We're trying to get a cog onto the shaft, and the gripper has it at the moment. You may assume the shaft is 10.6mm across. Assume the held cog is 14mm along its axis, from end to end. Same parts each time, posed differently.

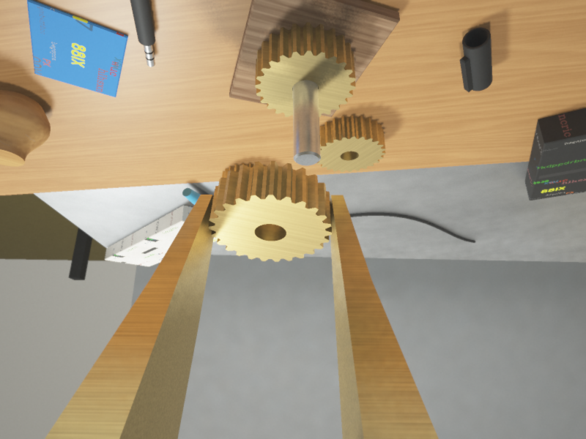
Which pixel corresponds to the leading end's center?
x=272, y=201
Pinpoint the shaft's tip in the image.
x=307, y=160
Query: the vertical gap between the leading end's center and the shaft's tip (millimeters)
18.3

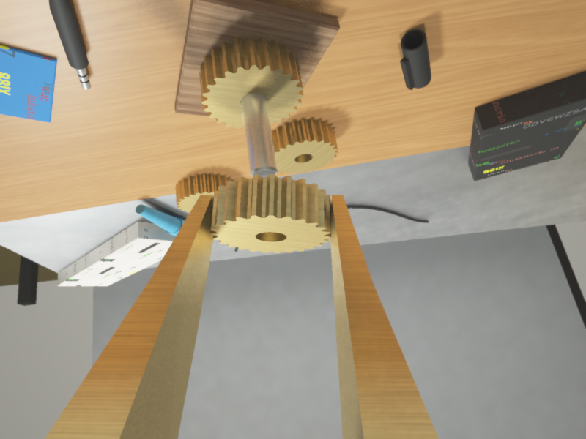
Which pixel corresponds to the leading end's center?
x=272, y=201
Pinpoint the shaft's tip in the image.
x=264, y=174
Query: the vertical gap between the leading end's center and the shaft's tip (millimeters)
13.2

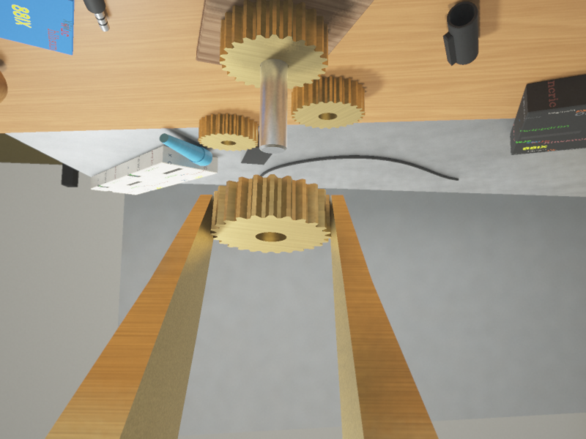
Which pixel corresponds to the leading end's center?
x=272, y=201
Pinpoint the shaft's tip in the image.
x=273, y=150
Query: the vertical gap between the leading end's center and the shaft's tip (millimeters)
20.2

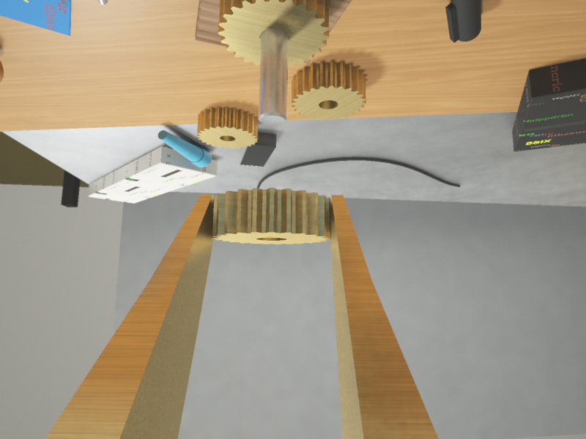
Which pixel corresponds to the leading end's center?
x=272, y=201
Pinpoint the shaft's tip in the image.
x=272, y=120
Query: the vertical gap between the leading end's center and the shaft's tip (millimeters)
29.7

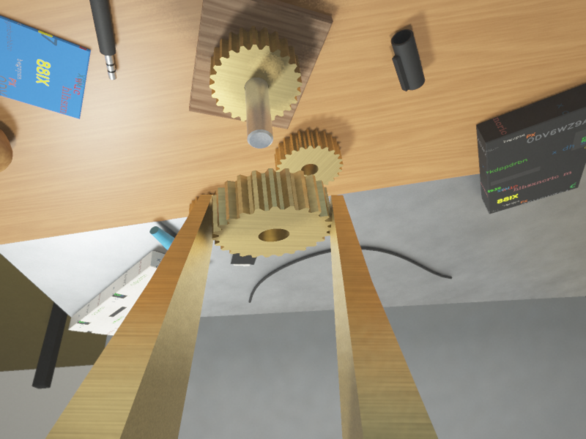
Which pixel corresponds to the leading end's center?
x=270, y=201
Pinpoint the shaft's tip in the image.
x=260, y=140
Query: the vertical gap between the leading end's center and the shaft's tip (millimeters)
30.3

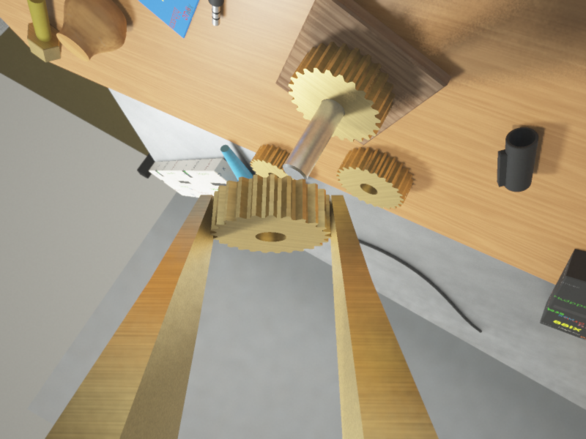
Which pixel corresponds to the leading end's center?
x=272, y=201
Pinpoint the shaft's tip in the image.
x=293, y=174
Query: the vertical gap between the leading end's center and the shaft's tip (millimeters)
15.2

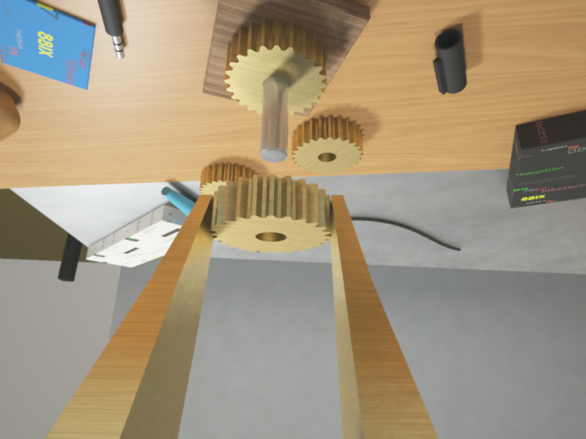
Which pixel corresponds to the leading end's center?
x=272, y=201
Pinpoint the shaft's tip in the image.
x=273, y=156
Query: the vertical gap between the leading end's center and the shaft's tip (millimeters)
18.3

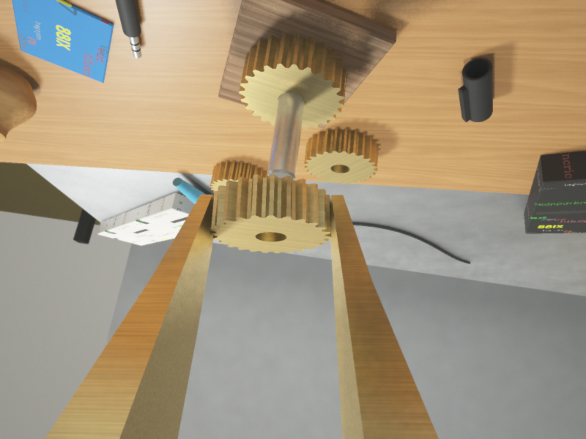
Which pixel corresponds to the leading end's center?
x=272, y=201
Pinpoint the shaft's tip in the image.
x=281, y=177
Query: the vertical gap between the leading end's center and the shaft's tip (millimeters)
9.8
